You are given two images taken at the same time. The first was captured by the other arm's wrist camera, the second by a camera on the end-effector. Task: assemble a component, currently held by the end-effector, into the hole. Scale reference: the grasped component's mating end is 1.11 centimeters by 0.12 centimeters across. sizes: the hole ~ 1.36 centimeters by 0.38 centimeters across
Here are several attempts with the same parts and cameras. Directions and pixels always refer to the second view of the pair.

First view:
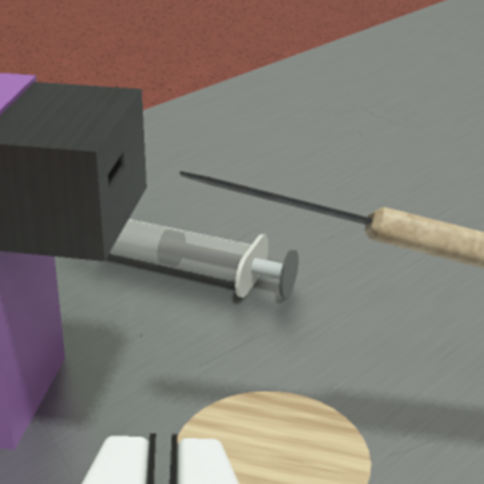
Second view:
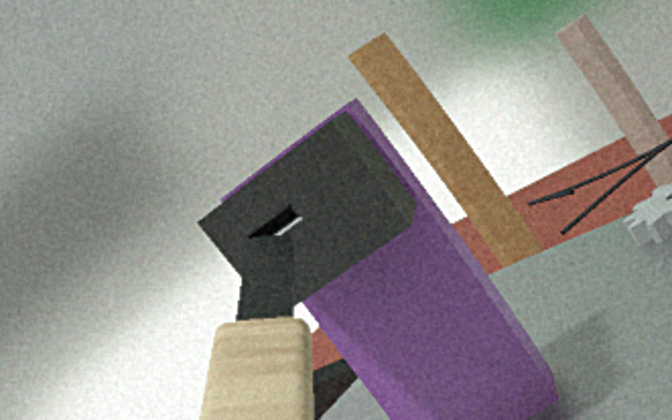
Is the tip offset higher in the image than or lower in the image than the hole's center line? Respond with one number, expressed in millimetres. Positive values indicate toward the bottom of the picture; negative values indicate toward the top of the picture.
-1.3

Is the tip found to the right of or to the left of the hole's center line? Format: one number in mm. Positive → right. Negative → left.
2.8
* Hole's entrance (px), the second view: [272, 227]

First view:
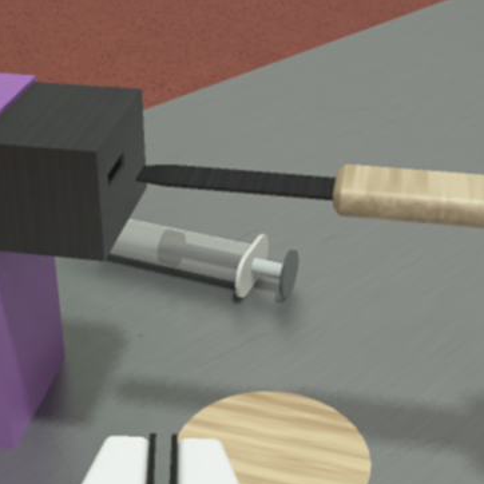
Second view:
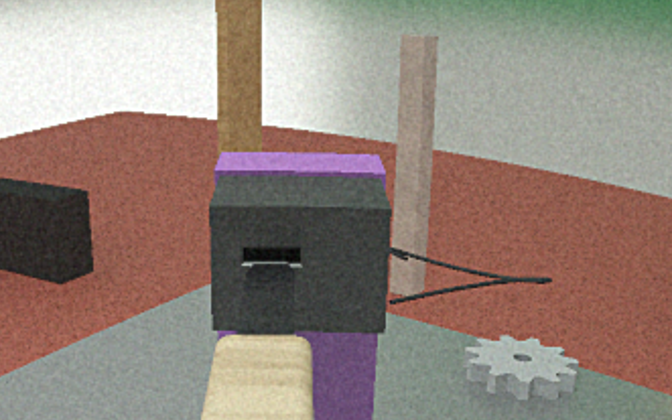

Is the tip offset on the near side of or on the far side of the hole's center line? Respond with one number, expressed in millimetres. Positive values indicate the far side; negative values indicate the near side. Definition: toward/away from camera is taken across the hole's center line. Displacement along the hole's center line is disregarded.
0.0

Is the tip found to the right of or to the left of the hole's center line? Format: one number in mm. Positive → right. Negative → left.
0.0
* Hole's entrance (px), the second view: [272, 256]

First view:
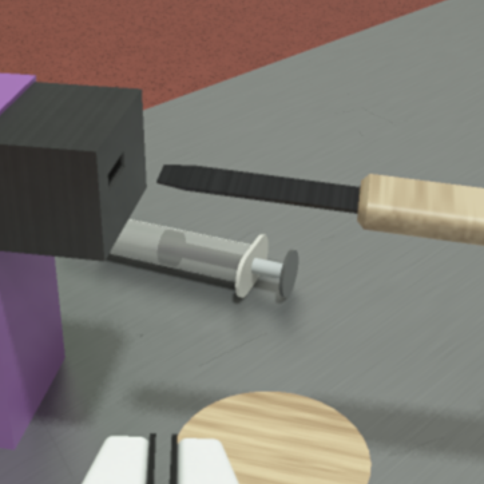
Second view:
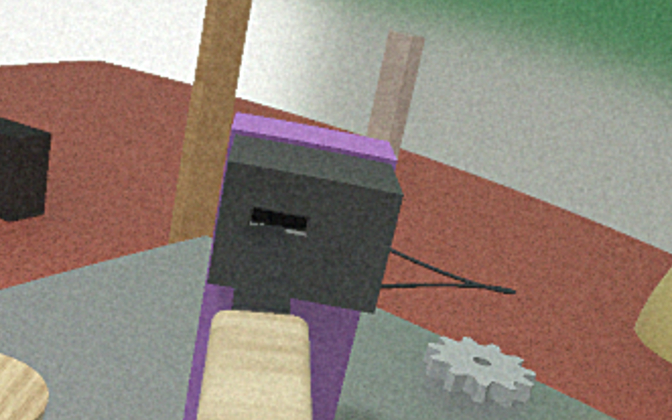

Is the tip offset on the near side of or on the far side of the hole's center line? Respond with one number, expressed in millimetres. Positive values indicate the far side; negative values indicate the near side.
-2.4

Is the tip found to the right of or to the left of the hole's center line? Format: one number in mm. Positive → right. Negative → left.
-3.1
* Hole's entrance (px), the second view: [279, 221]

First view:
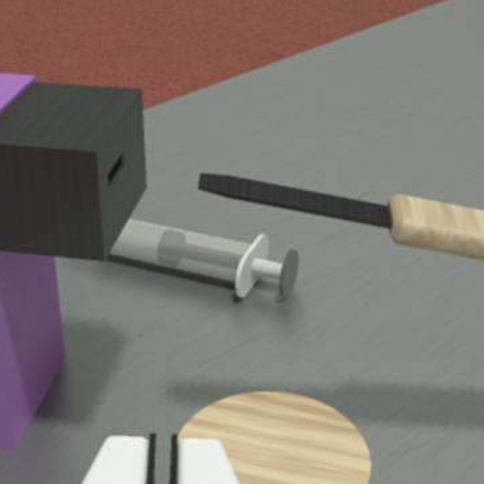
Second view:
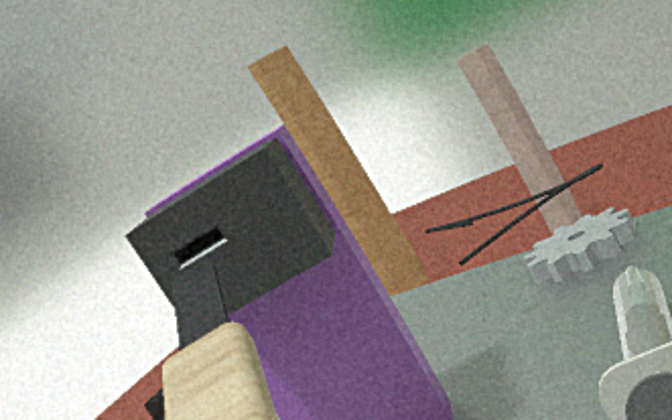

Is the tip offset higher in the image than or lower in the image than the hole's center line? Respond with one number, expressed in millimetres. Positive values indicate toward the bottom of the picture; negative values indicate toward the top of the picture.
0.6

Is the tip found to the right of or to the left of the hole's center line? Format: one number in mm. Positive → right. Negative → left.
2.0
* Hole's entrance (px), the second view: [198, 246]
